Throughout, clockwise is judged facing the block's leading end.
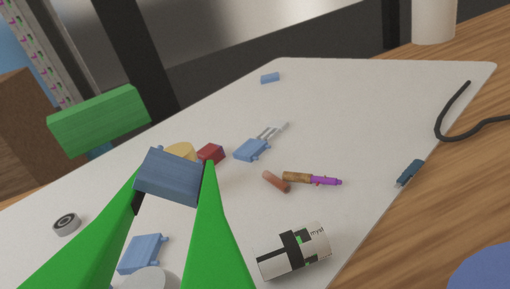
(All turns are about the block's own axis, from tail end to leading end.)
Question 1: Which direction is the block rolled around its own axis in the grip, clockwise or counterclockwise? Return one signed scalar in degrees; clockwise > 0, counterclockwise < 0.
-28
